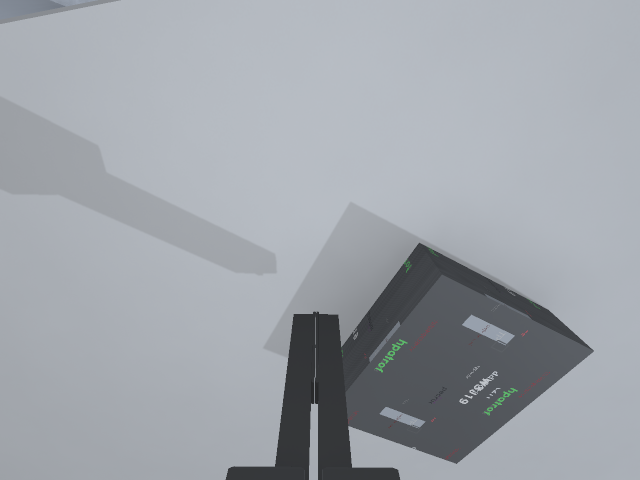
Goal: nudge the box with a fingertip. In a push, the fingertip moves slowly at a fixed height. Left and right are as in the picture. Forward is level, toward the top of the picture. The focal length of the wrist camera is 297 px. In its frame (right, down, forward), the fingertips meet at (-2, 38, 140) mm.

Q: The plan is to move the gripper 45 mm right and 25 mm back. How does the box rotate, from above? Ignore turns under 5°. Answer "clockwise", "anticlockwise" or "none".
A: none
